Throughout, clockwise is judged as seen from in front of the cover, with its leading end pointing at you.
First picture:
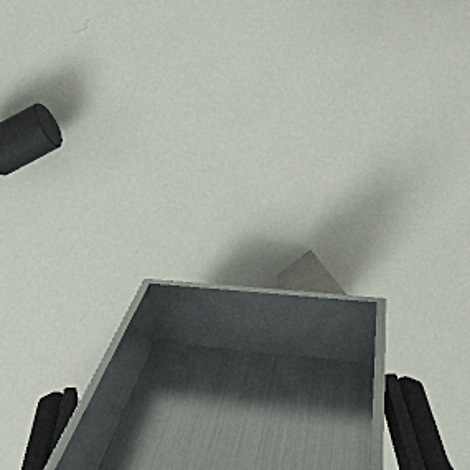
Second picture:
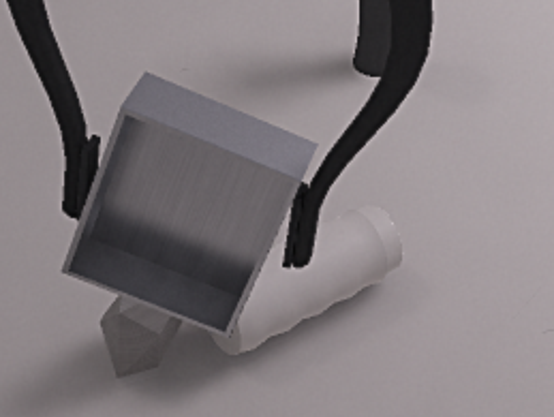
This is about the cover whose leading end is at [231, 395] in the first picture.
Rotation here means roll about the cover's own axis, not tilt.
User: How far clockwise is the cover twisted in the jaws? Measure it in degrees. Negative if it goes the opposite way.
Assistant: 13
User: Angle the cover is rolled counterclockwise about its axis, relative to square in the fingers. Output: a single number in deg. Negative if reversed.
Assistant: -13
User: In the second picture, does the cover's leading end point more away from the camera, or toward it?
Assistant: Toward
